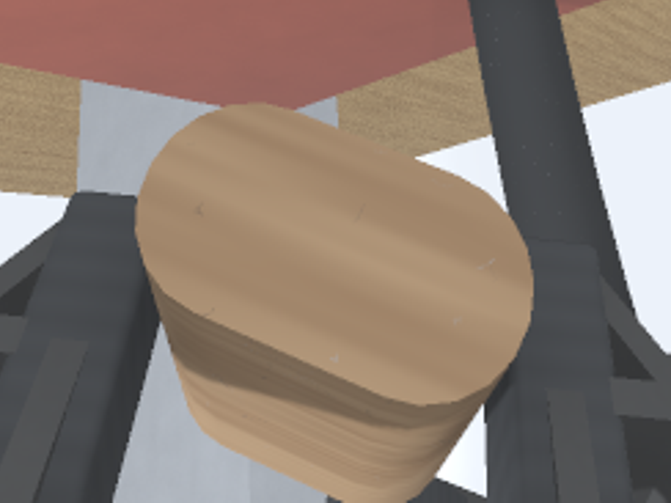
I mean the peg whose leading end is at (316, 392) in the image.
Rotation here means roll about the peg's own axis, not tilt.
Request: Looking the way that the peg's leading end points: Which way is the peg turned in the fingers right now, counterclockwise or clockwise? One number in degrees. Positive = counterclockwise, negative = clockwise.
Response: -16
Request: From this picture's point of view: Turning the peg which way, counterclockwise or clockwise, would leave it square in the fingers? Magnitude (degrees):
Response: 16° counterclockwise
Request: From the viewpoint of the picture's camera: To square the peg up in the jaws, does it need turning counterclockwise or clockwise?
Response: Counterclockwise
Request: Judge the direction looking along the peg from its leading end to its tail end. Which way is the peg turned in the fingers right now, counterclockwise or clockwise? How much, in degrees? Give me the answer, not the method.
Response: 16° counterclockwise
